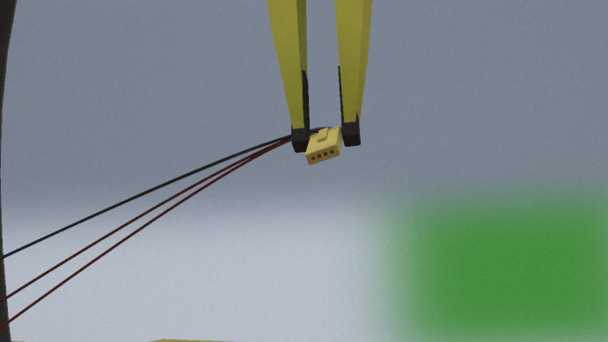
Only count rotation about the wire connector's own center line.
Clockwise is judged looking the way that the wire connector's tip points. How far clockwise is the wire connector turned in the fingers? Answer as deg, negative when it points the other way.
13
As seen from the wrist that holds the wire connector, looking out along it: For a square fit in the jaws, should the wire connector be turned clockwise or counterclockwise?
counterclockwise
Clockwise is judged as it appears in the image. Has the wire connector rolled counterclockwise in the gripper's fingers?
yes
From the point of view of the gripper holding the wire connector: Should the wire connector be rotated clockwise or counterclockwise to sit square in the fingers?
counterclockwise
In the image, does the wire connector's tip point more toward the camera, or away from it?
toward
